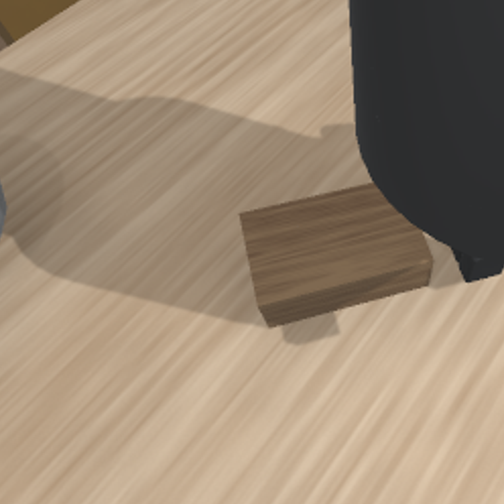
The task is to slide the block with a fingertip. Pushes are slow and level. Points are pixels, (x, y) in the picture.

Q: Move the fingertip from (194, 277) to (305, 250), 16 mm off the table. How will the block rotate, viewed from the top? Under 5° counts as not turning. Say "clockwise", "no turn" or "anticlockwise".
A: no turn
